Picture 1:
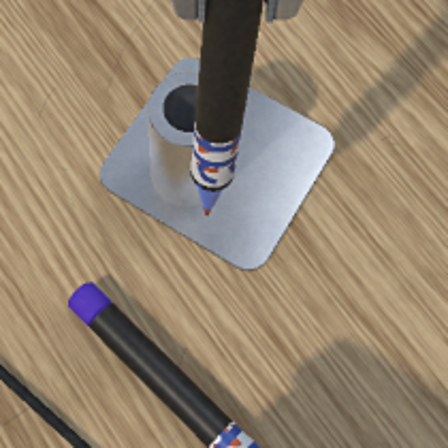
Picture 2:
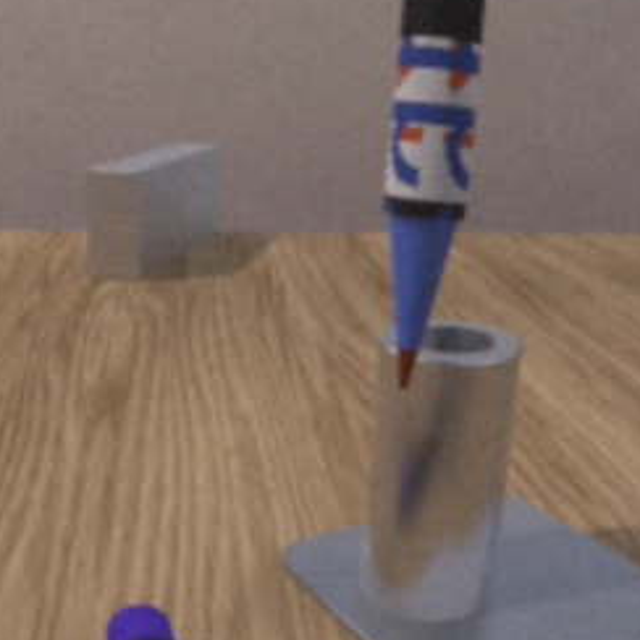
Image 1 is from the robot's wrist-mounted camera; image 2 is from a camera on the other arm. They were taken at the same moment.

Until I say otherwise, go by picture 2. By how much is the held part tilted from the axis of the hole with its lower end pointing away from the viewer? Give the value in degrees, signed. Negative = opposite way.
-5.6

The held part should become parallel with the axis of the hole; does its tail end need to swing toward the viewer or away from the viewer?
Toward

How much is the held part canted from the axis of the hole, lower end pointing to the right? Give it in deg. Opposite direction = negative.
-3.1

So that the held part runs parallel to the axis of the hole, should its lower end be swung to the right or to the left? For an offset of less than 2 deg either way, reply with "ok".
Right

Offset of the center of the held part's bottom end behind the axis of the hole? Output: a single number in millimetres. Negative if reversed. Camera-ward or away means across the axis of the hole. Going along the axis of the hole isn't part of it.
-32.7

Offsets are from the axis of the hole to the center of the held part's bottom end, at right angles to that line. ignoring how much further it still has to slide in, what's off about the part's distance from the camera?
it's too close

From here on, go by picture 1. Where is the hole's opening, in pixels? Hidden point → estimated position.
(189, 108)

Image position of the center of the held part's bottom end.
(207, 214)

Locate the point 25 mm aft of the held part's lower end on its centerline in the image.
(212, 168)

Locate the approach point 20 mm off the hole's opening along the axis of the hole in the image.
(191, 73)

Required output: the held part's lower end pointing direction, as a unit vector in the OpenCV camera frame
[-0.04, 0.51, 0.86]

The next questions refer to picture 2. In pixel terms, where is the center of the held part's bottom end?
(402, 388)

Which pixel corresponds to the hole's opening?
(450, 339)

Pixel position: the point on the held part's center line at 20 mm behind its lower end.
(421, 238)

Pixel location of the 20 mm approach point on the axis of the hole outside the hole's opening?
(459, 220)

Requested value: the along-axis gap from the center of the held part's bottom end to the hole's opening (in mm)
2.8

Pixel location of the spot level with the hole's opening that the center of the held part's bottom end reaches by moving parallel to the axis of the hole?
(401, 408)

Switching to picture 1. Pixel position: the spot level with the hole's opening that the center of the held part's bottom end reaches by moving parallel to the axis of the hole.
(206, 217)

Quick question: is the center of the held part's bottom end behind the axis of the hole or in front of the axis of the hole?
In front

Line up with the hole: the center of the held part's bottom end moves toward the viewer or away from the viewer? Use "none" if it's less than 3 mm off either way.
Away
